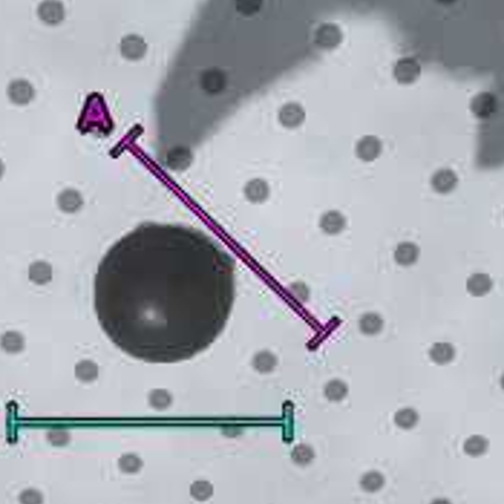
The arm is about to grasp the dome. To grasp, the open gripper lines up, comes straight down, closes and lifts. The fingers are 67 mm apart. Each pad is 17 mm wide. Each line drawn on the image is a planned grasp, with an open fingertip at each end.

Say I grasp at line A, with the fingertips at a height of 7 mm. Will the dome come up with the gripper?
No.
